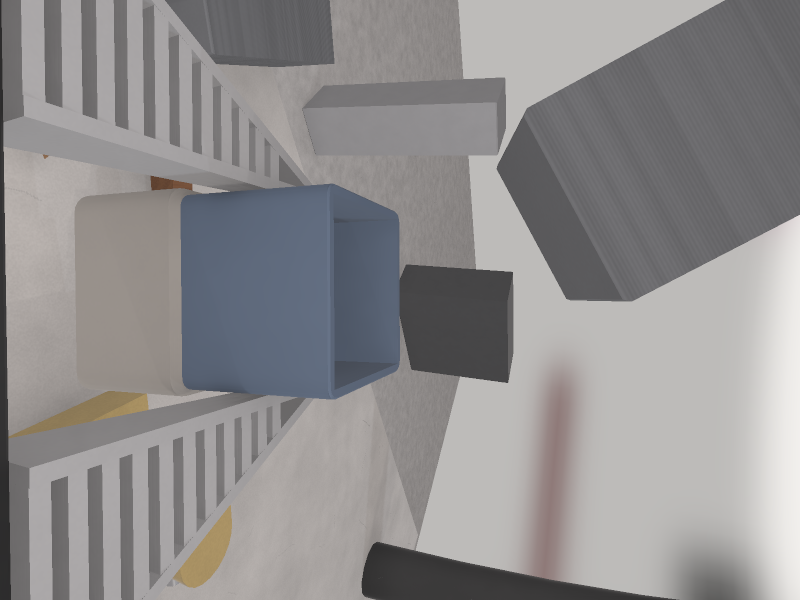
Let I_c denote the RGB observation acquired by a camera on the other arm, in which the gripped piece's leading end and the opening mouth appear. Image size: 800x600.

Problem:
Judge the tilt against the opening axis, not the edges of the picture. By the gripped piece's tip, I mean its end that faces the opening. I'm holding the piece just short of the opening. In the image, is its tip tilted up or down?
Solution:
Down

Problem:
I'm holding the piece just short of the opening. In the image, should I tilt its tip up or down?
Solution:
Up

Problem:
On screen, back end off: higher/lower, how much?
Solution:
Higher, 27°

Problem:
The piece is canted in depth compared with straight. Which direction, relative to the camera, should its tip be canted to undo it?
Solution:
Away from the camera

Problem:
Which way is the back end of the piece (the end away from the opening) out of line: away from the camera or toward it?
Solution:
Away from the camera

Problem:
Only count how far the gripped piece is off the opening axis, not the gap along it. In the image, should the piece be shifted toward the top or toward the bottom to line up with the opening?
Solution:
Toward the bottom
